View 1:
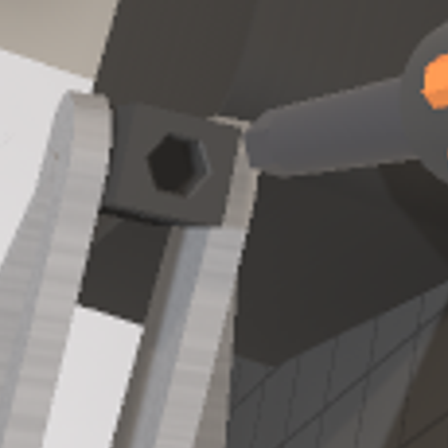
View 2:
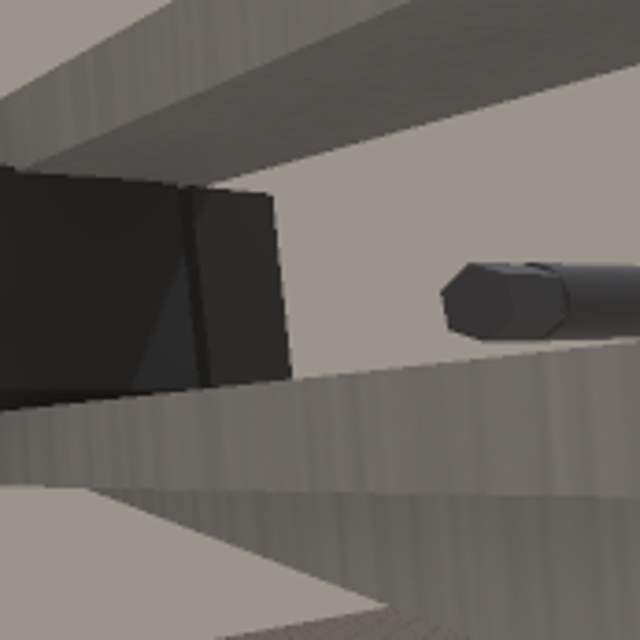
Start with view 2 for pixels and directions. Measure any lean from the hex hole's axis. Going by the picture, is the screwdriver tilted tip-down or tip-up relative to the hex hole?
tip-down
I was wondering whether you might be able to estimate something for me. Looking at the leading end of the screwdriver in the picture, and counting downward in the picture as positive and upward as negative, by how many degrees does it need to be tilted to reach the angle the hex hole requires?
-1.6°
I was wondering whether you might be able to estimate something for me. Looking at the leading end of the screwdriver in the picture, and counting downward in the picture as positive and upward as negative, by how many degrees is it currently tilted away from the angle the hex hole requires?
+1.6°
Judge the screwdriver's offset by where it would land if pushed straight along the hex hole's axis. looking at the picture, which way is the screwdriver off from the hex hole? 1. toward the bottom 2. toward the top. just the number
2
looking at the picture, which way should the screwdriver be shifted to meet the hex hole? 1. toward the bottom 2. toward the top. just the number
1
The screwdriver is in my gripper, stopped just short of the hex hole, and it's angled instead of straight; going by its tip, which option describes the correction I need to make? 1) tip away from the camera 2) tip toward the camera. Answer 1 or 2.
1
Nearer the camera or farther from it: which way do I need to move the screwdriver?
Nearer the camera.
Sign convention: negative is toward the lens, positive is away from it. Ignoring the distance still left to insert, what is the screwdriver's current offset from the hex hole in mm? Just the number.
1
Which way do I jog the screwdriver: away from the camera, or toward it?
toward
